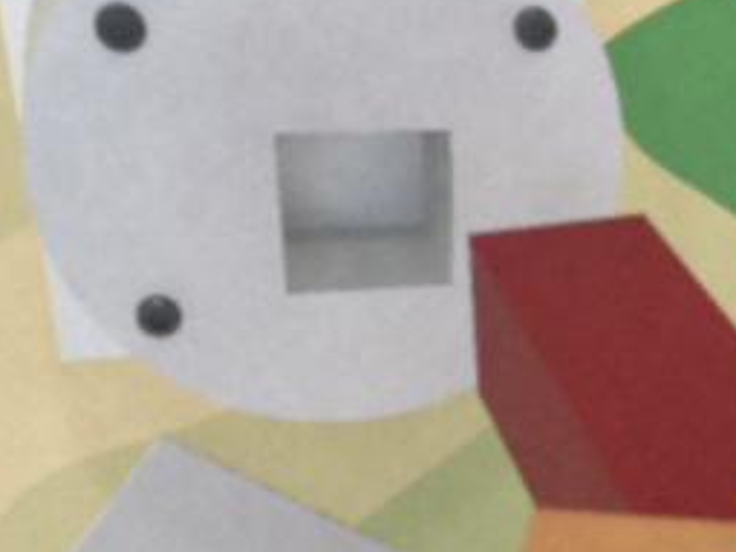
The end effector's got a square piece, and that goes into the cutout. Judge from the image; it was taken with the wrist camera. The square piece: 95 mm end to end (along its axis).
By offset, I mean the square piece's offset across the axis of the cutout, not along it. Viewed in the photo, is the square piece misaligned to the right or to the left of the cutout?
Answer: Right
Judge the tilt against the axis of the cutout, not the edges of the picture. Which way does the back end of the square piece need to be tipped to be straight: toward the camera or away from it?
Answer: The back end needs to be tipped toward the camera.
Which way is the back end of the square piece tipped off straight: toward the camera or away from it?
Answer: The back end is tipped away from the camera.
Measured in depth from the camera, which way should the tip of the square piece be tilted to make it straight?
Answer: Away from the camera
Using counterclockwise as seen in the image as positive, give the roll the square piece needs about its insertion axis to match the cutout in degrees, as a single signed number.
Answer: -3
